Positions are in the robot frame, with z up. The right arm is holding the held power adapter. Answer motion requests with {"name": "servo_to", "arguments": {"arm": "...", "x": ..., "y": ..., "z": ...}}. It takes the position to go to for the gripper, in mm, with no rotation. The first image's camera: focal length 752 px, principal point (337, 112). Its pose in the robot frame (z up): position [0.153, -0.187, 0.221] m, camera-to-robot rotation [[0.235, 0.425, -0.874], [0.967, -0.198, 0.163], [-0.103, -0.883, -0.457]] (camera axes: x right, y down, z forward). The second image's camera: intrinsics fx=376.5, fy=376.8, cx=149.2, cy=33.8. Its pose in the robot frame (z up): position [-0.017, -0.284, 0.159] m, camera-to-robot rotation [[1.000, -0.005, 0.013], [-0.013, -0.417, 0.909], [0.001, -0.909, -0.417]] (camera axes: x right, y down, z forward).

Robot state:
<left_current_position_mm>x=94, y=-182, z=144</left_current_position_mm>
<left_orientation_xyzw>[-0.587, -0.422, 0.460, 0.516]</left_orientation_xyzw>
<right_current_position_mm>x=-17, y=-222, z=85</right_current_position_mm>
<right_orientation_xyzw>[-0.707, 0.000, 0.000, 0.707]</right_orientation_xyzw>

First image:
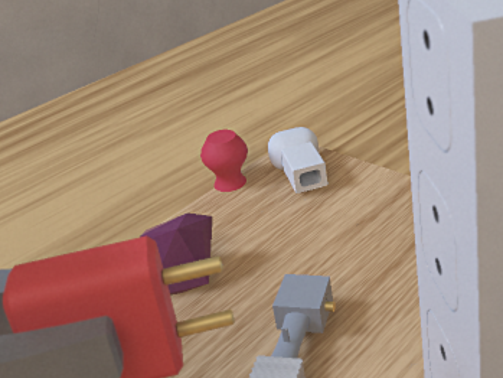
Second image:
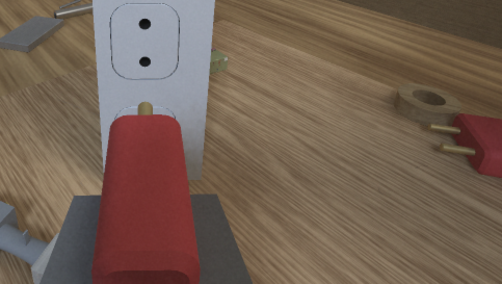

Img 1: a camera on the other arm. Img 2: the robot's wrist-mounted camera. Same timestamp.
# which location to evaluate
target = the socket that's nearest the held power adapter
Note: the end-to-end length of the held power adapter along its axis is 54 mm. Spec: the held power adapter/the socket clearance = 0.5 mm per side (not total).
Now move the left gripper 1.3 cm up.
{"name": "servo_to", "arguments": {"arm": "left", "x": 94, "y": -182, "z": 157}}
